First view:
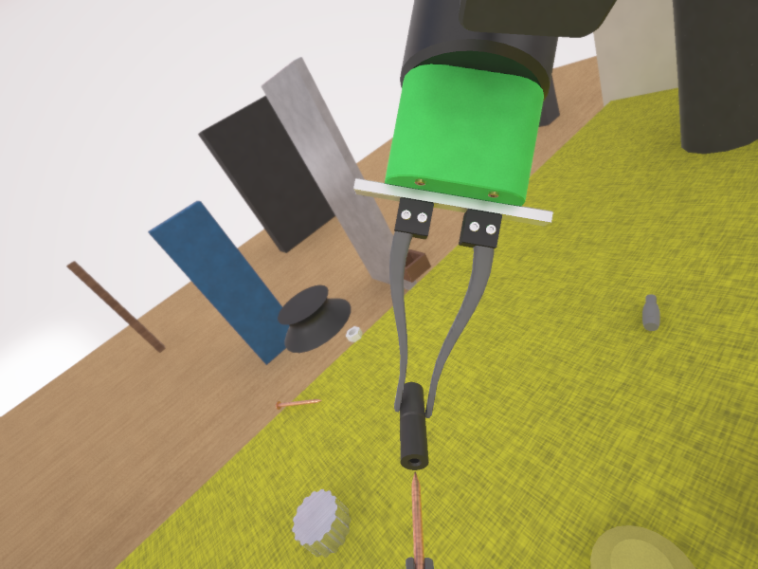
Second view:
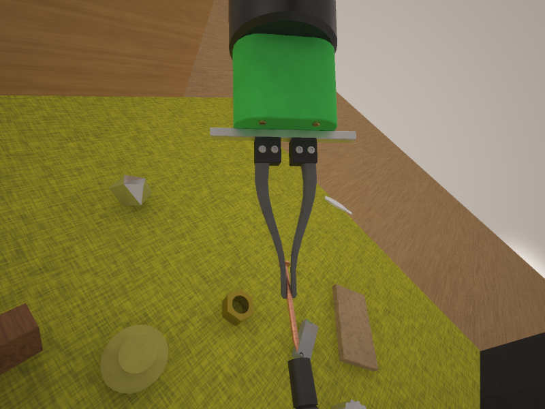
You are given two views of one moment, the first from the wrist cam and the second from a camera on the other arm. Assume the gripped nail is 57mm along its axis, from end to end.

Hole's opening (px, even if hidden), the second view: (298, 360)
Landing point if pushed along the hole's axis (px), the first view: (414, 462)
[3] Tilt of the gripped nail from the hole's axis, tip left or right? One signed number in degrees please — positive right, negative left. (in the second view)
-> 0.0
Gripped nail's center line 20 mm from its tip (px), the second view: (292, 316)
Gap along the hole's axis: 4.4 mm
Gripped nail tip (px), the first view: (415, 472)
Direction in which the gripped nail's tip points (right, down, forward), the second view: [0.10, 0.73, -0.67]
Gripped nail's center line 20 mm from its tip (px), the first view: (417, 522)
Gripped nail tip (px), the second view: (297, 351)
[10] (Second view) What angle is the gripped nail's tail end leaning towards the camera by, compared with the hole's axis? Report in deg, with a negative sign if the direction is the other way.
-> 0.0
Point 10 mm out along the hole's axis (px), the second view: (296, 341)
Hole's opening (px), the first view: (414, 462)
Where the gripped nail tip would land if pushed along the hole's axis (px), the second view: (298, 360)
